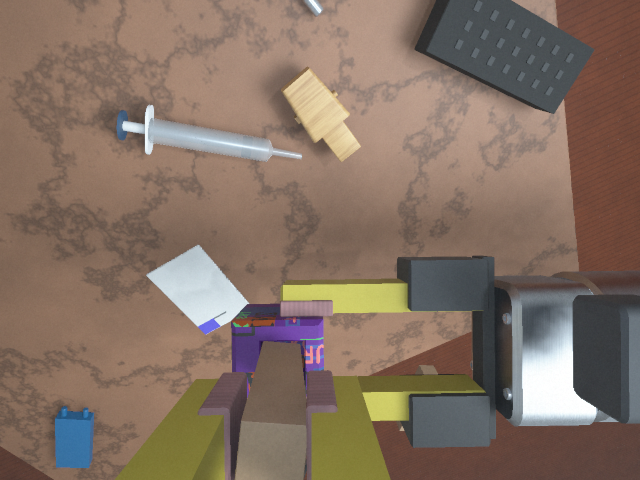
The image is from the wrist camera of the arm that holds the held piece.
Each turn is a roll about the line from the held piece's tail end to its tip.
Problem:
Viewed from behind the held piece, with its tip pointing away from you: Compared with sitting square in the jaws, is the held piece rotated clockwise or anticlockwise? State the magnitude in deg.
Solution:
Clockwise, 7°
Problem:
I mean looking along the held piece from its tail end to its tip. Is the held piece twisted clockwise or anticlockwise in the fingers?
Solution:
Clockwise
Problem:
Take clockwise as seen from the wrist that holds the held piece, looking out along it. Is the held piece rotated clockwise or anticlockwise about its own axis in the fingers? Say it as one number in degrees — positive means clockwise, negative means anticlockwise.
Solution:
7
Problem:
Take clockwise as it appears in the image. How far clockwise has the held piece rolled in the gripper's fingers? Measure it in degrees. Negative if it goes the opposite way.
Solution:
7
